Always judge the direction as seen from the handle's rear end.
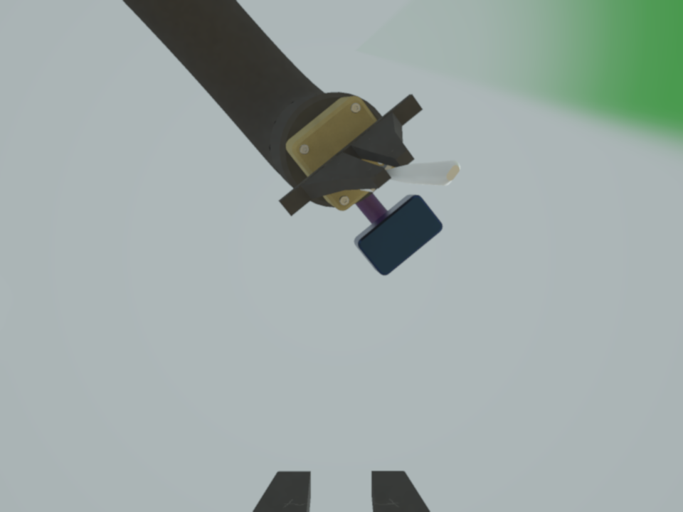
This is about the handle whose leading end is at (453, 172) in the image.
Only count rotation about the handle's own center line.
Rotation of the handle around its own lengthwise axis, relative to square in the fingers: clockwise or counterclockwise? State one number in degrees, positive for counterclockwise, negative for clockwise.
-15
